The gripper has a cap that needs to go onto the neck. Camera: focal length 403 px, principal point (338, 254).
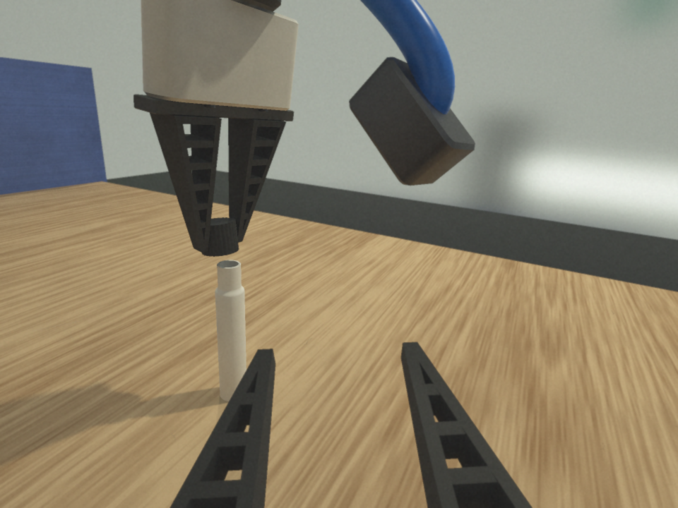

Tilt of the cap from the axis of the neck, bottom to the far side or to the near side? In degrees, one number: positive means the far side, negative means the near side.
-3.9
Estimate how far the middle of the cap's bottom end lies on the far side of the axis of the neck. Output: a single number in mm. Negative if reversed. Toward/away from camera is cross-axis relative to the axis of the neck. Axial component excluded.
2
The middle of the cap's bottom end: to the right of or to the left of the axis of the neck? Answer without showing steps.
Left
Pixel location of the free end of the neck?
(228, 263)
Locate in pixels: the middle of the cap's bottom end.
(220, 251)
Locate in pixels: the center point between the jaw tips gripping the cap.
(218, 244)
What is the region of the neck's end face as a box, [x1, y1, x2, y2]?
[216, 259, 240, 268]
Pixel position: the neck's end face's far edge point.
(228, 259)
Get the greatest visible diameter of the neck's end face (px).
24
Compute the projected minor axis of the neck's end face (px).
8
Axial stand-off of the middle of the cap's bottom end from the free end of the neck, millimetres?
7 mm
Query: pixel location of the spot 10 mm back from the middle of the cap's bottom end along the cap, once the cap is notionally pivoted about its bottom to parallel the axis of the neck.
(219, 234)
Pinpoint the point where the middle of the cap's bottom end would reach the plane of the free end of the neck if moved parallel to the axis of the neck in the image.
(221, 262)
